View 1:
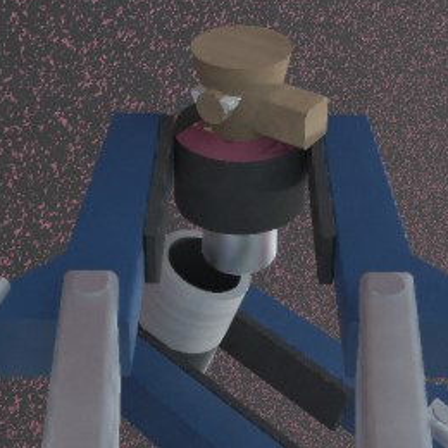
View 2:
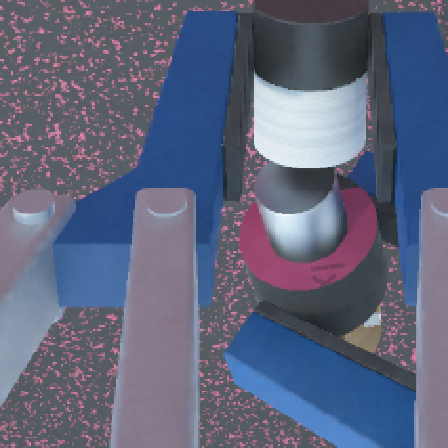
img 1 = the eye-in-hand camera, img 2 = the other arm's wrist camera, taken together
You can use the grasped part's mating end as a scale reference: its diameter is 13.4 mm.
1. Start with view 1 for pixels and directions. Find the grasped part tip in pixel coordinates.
[239, 252]

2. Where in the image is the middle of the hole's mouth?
[204, 263]

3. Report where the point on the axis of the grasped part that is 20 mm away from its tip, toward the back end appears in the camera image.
[240, 157]

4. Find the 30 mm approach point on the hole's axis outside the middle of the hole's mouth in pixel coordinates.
[267, 133]

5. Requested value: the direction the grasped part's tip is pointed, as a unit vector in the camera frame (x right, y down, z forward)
[-0.02, 0.92, 0.39]

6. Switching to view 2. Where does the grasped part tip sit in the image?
[294, 180]

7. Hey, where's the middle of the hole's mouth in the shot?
[309, 138]

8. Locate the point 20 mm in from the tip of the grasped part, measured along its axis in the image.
[316, 257]

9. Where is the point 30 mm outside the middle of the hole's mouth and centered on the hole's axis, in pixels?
[308, 297]

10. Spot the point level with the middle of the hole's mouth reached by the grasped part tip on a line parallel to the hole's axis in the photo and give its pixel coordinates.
[294, 152]

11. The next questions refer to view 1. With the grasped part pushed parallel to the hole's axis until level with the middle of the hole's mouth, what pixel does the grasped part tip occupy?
[229, 273]

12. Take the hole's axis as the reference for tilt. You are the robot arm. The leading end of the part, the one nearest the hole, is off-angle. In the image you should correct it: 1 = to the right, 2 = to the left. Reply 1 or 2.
2

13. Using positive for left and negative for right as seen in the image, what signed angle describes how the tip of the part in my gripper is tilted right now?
-21°
